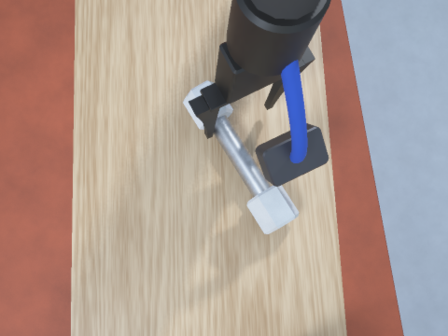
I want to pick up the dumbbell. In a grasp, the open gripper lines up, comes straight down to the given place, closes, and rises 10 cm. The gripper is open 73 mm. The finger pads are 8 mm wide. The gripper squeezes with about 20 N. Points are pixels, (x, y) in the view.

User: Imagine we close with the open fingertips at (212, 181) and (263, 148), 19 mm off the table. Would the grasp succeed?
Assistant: Yes
